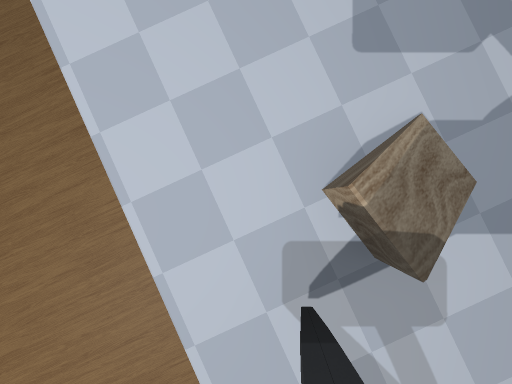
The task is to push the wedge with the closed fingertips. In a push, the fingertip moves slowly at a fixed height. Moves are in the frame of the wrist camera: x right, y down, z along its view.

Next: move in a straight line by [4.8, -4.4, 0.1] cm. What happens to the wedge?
It slides, and turns counterclockwise by about 25° (seen from above).

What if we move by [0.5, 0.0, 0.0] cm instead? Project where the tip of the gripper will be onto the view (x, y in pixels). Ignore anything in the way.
[314, 310]
